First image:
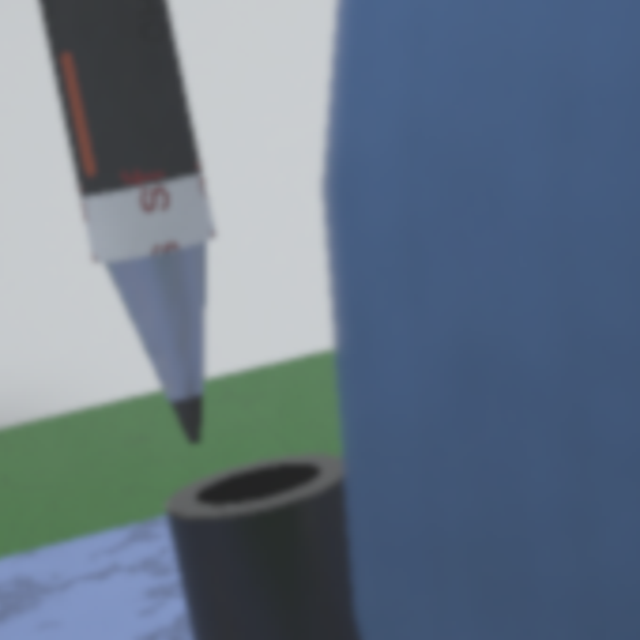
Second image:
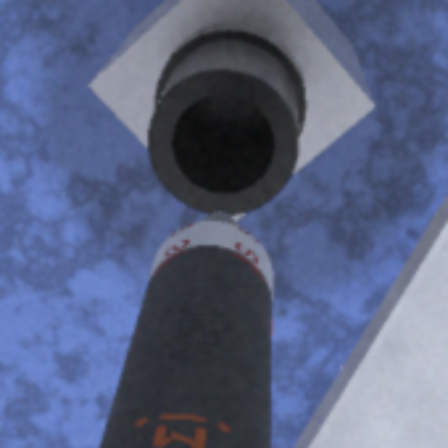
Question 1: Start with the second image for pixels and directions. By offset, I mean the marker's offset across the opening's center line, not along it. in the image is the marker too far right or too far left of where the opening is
too far right

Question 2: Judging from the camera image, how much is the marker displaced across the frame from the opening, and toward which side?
1.9 mm toward the right

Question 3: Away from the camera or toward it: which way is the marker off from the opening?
away

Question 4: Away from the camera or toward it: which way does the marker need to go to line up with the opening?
toward

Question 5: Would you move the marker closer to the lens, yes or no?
Yes
